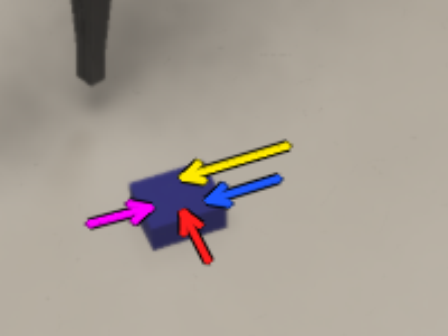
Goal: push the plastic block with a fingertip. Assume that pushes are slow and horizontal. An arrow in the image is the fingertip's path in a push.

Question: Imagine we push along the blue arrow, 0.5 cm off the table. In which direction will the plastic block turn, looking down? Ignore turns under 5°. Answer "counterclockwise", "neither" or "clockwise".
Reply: neither
